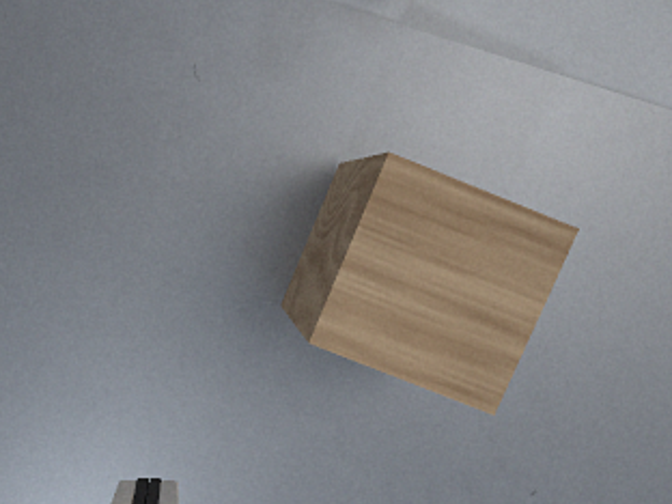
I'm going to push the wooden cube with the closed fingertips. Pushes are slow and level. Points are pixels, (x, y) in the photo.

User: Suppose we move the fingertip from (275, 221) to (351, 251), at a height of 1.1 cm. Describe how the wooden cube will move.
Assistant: It slides along with almost no turn.
